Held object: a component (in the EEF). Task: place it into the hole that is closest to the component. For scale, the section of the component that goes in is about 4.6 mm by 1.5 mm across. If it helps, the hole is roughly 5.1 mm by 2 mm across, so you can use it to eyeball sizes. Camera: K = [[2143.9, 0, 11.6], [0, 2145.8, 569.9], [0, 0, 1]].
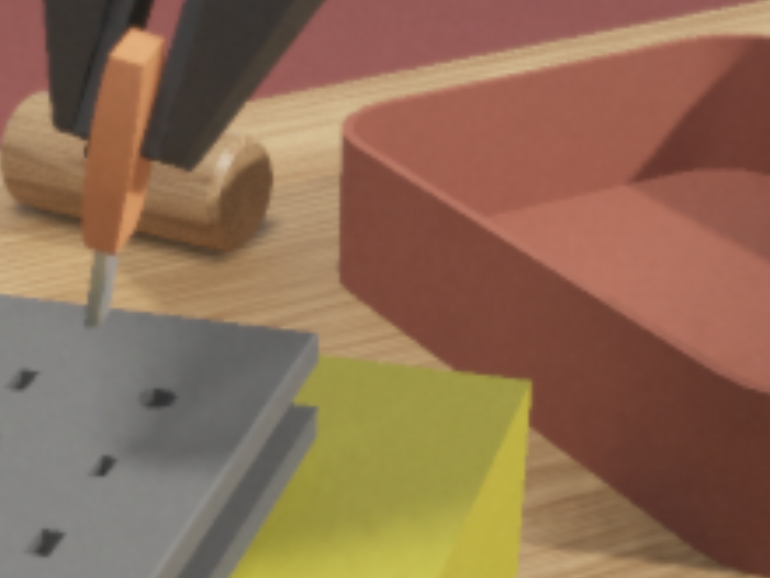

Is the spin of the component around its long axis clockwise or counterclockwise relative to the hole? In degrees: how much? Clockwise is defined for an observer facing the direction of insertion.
Can't tell exactly from this view: somewhere between 4° clockwise and 33° counterclockwise. A closer look or another angle would help.
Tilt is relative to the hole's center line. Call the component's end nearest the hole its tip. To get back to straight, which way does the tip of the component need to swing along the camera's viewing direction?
Toward the camera
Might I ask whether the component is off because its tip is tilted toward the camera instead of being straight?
No
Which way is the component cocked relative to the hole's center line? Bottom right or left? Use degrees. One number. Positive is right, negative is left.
-9
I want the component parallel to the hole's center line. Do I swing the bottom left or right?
right
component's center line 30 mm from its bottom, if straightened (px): [84, 32]
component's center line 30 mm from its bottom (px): [135, 60]
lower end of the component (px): [97, 317]
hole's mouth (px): [103, 466]
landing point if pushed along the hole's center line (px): [104, 461]
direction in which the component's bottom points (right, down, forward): [-0.09, 0.72, 0.69]
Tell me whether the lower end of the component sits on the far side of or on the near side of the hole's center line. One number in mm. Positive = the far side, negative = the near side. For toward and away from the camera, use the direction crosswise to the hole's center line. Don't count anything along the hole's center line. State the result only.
+1.1
